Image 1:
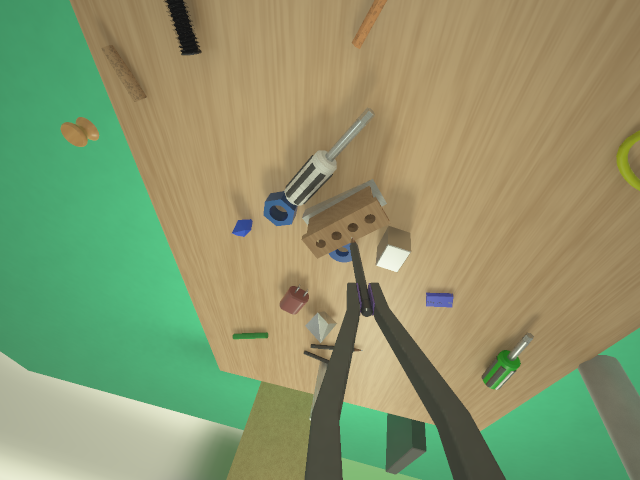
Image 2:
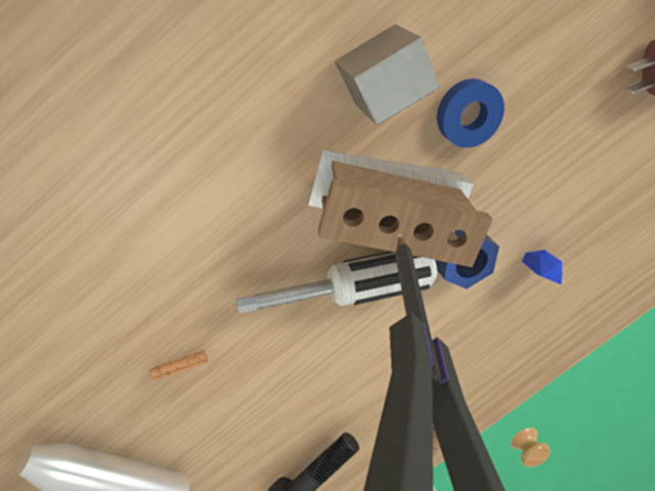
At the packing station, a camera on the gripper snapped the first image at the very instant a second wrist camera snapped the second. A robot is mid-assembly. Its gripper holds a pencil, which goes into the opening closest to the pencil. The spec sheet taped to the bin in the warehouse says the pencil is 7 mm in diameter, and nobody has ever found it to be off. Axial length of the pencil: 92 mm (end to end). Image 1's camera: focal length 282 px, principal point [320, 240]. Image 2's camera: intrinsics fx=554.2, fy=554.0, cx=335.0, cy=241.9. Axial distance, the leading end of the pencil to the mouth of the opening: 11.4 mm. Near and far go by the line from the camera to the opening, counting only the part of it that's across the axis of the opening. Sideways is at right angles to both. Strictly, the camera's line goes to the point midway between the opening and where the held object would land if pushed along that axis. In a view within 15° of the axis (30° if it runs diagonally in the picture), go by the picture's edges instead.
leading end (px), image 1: [352, 237]
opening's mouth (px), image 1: [352, 227]
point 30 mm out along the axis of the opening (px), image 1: [354, 247]
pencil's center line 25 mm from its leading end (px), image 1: [355, 252]
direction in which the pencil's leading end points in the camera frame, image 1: [0.00, -0.50, 0.87]
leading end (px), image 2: [399, 234]
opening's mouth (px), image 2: [389, 224]
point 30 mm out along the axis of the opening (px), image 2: [401, 257]
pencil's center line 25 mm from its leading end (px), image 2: [405, 264]
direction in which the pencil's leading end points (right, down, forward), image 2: [0.00, -0.50, 0.87]
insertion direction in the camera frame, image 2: [-0.09, -0.48, 0.87]
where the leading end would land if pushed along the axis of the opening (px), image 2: [394, 223]
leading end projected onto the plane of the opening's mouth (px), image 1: [351, 229]
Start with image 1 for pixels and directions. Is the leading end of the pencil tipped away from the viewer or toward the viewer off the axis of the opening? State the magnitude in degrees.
away, 4 degrees
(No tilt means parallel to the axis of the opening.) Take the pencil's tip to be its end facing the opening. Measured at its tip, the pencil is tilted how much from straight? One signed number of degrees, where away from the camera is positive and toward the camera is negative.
+4°
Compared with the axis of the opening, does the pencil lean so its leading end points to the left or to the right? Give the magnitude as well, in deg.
left, 3 degrees
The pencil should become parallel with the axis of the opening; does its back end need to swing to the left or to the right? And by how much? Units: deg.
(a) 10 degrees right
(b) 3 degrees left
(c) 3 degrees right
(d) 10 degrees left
b
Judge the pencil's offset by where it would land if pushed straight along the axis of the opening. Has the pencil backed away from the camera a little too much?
Yes
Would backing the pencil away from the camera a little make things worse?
Yes
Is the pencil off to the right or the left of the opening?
It's off to the left.
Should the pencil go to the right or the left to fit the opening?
It should go to the right.
